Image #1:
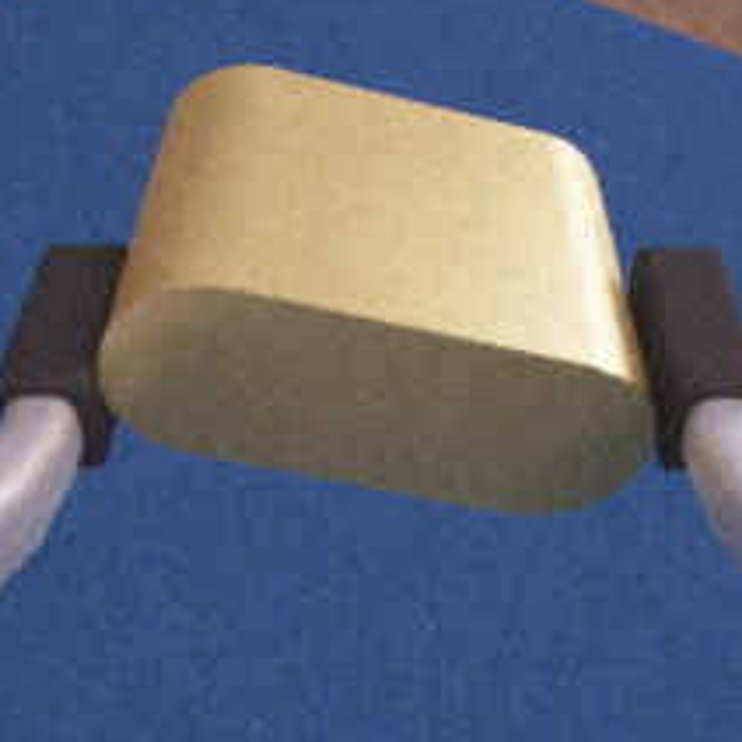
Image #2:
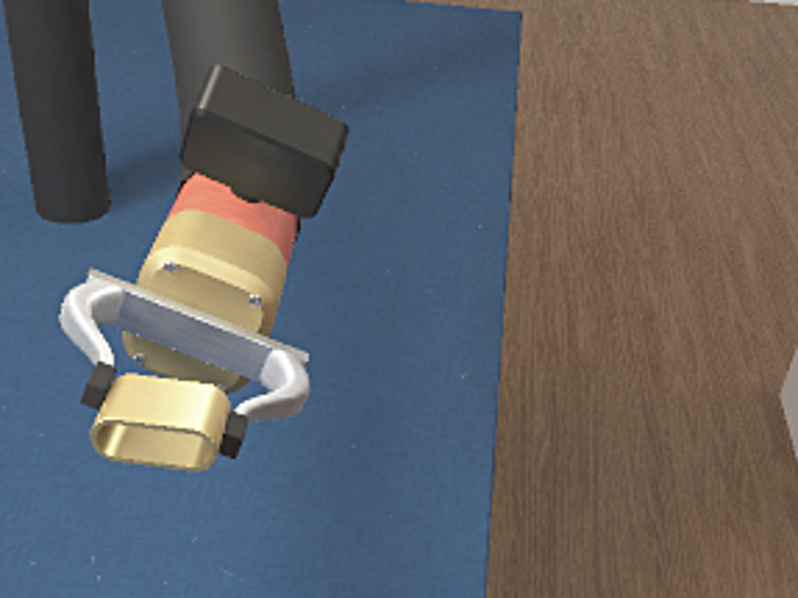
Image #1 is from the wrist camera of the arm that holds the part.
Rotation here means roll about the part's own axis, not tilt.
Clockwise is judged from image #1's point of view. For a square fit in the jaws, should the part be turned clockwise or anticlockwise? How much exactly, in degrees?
Anticlockwise, 16 deg
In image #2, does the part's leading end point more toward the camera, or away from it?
Toward
